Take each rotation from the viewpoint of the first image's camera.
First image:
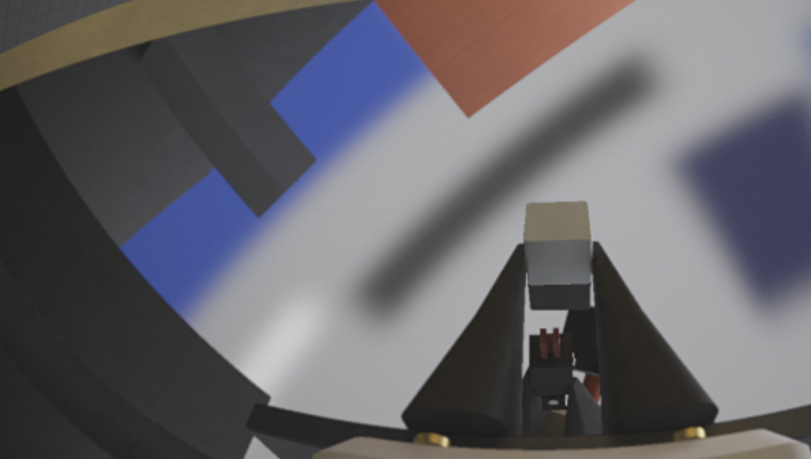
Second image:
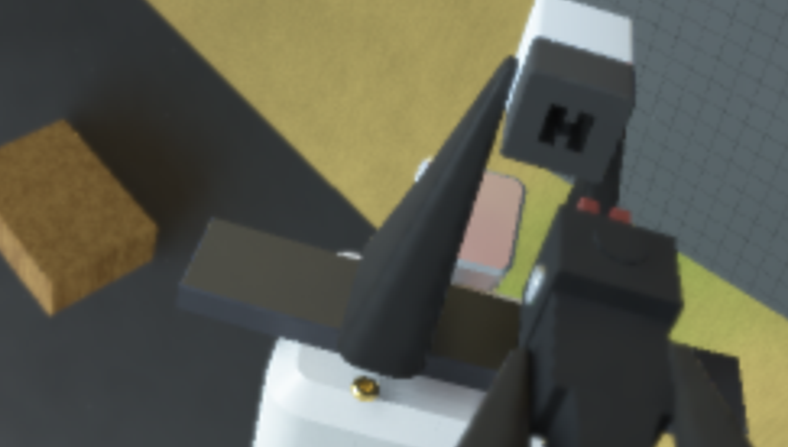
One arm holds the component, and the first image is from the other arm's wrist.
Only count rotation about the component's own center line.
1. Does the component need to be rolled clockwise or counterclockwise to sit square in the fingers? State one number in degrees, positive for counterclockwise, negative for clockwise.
-23
